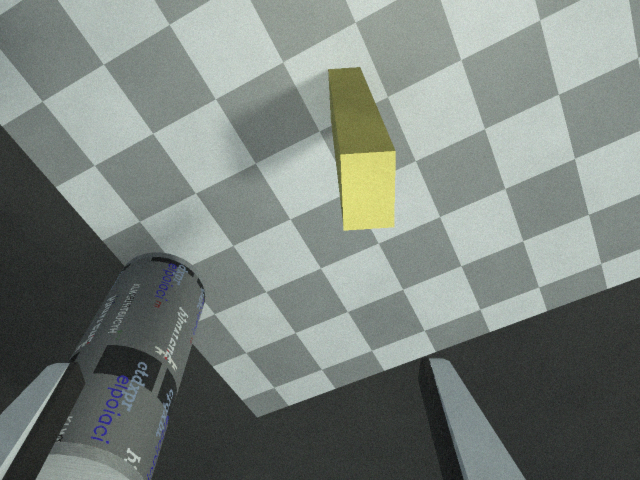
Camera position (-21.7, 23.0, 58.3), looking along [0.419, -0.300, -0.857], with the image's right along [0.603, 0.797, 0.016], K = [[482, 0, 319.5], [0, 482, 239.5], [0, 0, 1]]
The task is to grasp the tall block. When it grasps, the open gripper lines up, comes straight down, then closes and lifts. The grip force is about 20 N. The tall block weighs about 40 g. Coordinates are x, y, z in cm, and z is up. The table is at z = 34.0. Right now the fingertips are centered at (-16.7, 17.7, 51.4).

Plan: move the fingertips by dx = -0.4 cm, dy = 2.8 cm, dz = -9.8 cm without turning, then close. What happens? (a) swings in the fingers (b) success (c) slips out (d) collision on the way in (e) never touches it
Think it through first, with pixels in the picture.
Open fingertips: (238, 120) and (428, 119)
Their height above the table: 7.6 cm
Way in: clear.
The fingers overlap it by 3.9 cm from their tips.
Width at the pads: 1.8 cm
Once gripped, the pads press on it head-on.
Weight: about 40 g
Center of mass: (353, 130), 1.1 cm horizontally from the middle of where it's gripped
The pads can hold that.
Answer: b

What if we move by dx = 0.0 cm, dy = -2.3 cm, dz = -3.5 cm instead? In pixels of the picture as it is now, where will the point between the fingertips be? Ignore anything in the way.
(202, 311)

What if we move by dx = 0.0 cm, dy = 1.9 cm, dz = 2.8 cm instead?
(335, 459)

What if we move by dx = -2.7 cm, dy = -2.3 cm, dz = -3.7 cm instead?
(128, 243)

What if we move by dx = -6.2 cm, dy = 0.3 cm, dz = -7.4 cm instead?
(138, 38)

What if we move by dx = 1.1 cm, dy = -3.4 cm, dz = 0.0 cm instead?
(171, 462)

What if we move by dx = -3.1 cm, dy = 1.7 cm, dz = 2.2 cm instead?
(175, 297)

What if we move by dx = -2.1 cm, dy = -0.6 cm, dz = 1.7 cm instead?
(118, 394)
